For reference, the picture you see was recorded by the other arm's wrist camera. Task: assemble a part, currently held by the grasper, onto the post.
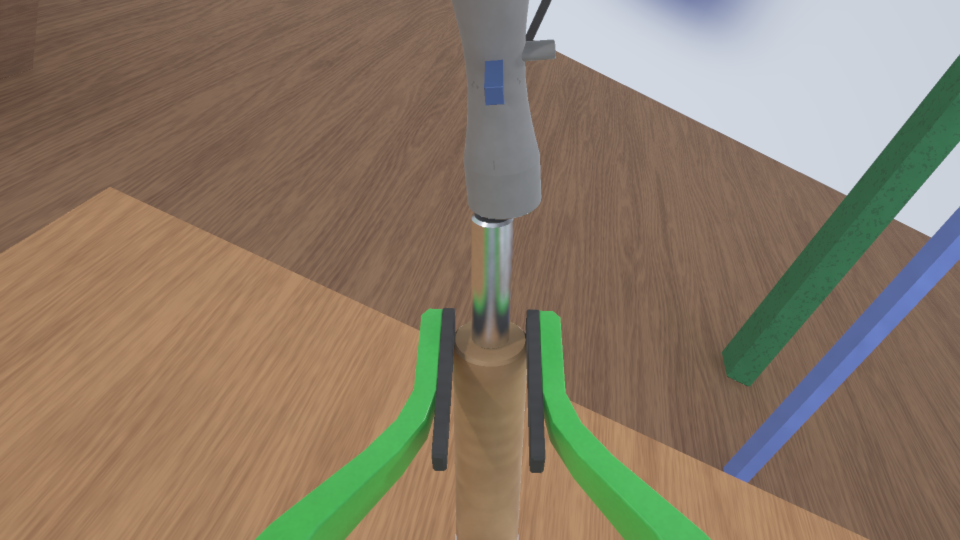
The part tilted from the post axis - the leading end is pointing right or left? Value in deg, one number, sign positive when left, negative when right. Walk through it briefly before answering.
Leading end at (504, 201)
30 mm back along its center line: (492, 17)
If it were straight, that would be at (509, 15)
The difference has a component of 17.6 px left
At about 7.02 px/mm, that's 17.6 / 7.02 = 2.5 mm
Its back end leans asin(2.5 / 30) = 5° that way, so its leading end points right
Answer: -5

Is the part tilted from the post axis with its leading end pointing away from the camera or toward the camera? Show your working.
If it were straight, the part would be seen about 62° from end-on
It's seen about 60° from end-on
Its back end leans 62 - 60 = 2° toward the camera, so its leading end points away from the camera
Answer: Away

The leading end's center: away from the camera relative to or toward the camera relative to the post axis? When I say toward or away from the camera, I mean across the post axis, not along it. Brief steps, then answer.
Leading end at (504, 201), post at (492, 214)
Gap along the axis ≈ 1.0 mm
Pushed straight on, it lands at (504, 206)
Its miss has a component of 8.5 px away from the camera
Scale that way ≈ 2.92 px/mm
Offset = 8.5 / 2.92 = 2.9 mm
Answer: Away

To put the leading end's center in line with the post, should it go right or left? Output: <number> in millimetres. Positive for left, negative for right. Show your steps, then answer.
Leading end at (504, 201), post at (492, 214)
Gap along the axis ≈ 1.0 mm
Pushed straight on, it lands at (504, 206)
Its miss has a component of 11.8 px right
Scale that way ≈ 6.05 px/mm
Offset = 11.8 / 6.05 = 2.0 mm
Answer: 2.0

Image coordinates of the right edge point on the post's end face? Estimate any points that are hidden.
(510, 214)

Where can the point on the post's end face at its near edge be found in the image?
(492, 223)

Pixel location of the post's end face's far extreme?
(492, 205)

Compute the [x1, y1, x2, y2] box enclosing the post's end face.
[474, 205, 510, 223]

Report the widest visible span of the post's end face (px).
36 px

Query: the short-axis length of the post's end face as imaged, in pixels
18 px
